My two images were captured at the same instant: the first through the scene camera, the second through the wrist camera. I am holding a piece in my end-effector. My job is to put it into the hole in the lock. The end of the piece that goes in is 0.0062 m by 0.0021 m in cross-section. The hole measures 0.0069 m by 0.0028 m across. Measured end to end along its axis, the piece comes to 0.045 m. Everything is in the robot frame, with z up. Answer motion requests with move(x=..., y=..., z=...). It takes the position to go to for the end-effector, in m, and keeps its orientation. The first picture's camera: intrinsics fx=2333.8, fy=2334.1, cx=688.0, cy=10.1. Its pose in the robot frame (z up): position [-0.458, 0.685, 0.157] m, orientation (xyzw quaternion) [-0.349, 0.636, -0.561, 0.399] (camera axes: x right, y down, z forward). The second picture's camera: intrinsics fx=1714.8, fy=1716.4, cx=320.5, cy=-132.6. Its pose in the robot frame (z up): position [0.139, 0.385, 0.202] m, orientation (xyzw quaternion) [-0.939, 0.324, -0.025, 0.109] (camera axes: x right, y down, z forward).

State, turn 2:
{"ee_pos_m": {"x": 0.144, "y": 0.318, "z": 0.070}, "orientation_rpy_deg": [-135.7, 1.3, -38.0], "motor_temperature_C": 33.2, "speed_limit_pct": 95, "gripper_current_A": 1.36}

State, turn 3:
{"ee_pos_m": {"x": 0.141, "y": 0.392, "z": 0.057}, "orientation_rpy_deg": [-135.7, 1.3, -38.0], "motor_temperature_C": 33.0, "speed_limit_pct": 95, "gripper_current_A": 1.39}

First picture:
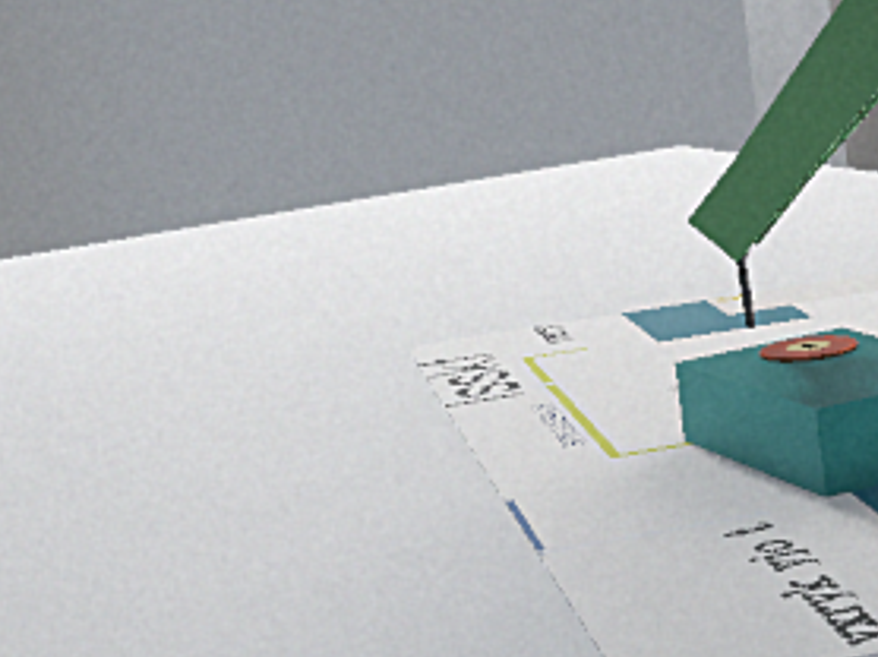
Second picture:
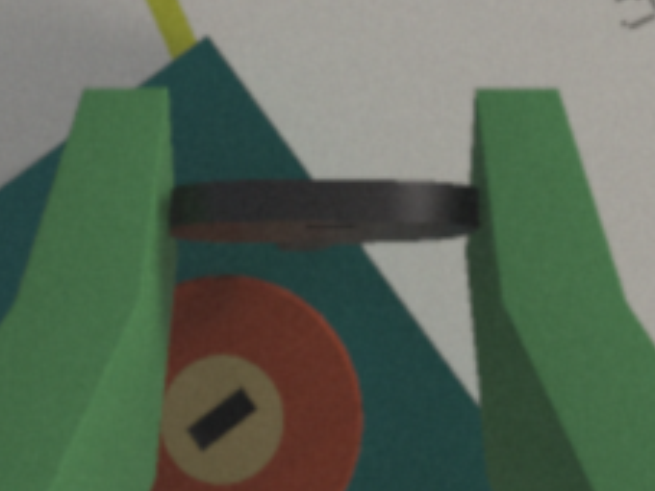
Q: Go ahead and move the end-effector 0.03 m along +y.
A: move(x=0.141, y=0.422, z=0.057)
